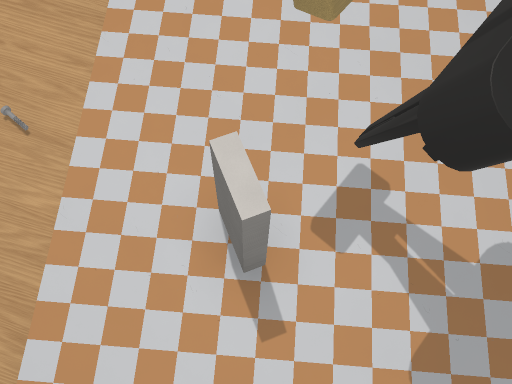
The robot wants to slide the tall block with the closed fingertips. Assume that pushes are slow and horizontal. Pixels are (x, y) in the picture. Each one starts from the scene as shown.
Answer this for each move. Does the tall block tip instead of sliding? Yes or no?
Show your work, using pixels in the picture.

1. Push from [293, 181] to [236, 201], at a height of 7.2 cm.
Center of mass: [240, 210]
The push is 7.2 cm up, and the edge of the base is 0.8 cm past the center of mass.
Tipping takes table friction over about 0.1, and most tables have more.
Answer: Yes

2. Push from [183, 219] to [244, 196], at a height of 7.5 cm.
Center of mass: [240, 210]
The push is 7.5 cm up, and the edge of the base is 0.8 cm past the center of mass.
Tipping takes table friction over about 0.1, and most tables have more.
Answer: Yes

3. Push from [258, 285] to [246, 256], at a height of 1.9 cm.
Center of mass: [240, 210]
The push is 1.9 cm up, and the edge of the base is 2.6 cm past the center of mass.
Tipping takes table friction over about 1.4, and most tables have less.
Answer: No

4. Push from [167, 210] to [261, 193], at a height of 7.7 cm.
Center of mass: [240, 210]
The push is 7.7 cm up, and the edge of the base is 0.9 cm past the center of mass.
Tipping takes table friction over about 0.1, and most tables have more.
Answer: Yes
